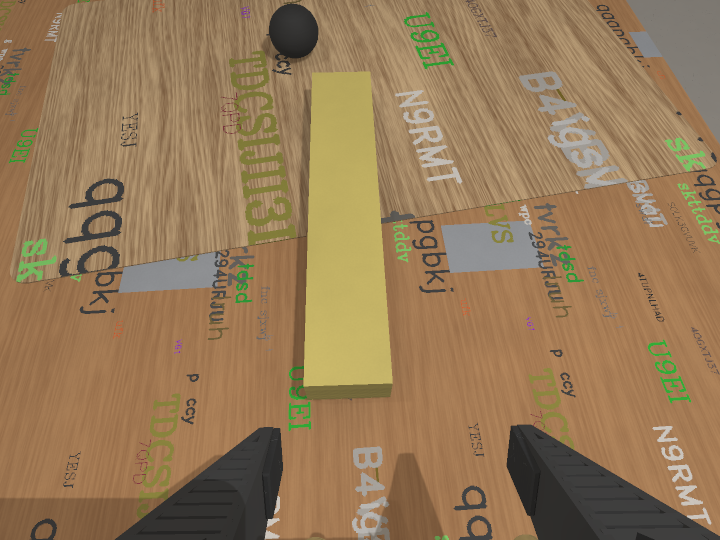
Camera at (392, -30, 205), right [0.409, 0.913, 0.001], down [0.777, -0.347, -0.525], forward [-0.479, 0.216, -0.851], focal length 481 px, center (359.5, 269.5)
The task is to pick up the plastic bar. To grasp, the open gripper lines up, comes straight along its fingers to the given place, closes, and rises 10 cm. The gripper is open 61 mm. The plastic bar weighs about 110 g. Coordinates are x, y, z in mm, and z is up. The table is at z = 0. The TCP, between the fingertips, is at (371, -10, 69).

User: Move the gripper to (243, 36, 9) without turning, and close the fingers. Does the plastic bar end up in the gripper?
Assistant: Yes.

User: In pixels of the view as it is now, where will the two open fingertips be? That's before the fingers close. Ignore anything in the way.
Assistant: (299, 200) and (415, 199)

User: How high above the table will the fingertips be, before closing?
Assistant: 9 mm

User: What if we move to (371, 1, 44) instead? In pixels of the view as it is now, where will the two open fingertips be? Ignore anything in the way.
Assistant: (324, 450) and (516, 447)

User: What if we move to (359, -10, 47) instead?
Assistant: (277, 427) and (468, 425)

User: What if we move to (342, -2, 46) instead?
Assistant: (286, 371) and (463, 369)

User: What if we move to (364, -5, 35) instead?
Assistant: (303, 441) and (483, 439)
